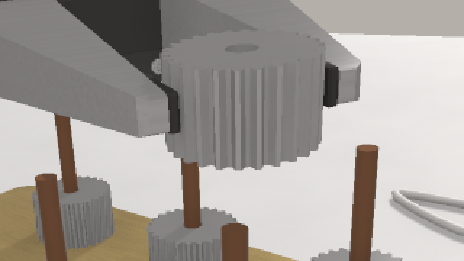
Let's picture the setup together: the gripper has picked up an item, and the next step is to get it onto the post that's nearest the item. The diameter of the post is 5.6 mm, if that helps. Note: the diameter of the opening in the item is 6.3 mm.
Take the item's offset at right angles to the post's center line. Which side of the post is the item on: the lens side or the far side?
the far side
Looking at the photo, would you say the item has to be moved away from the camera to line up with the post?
No
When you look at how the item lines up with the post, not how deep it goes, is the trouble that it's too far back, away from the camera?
Yes
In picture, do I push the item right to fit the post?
No
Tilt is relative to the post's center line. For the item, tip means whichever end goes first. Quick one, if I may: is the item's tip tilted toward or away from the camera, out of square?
Away
